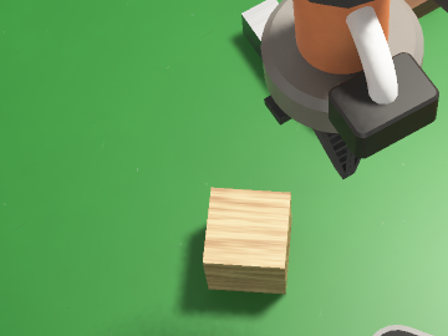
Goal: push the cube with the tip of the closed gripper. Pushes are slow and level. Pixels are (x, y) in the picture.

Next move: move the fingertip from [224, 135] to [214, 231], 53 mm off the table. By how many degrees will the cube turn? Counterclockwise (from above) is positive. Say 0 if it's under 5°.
38
